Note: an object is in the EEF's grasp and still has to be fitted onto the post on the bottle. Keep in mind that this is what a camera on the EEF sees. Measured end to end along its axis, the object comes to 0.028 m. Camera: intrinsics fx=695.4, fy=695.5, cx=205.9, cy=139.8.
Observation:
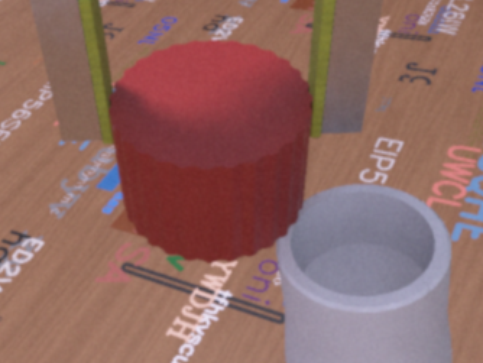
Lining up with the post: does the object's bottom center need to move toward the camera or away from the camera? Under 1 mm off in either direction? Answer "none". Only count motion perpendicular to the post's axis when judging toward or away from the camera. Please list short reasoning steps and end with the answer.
Bottom at (213, 190), post at (361, 240)
Gap along the axis ≈ 4.3 mm
Pushed straight on, it lands at (216, 203)
Its miss has a component of 54.2 px away from the camera
Scale that way ≈ 3.19 px/mm
Offset = 54.2 / 3.19 = 17.0 mm
Answer: Toward
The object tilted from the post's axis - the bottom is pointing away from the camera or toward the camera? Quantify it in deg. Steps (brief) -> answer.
Bottom at (213, 190)
20 mm back along its center line: (211, 125)
If it were straight, that would be at (198, 122)
The difference has a component of 4.2 px toward the camera
At about 2.81 px/mm, that's 4.2 / 2.81 = 1.5 mm
Its top leans asin(1.5 / 20) = 4° that way, so its bottom points away from the camera
Answer: 4 deg away
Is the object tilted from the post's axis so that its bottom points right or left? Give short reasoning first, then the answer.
Bottom at (213, 190)
20 mm back along its center line: (211, 125)
If it were straight, that would be at (198, 122)
The difference has a component of 12.8 px right
At about 4.66 px/mm, that's 12.8 / 4.66 = 2.7 mm
Its top leans asin(2.7 / 20) = 8° that way, so its bottom points left
Answer: Left
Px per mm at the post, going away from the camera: 3.5
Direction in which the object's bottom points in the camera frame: [0.03, 0.74, 0.68]
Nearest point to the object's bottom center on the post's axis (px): (360, 225)
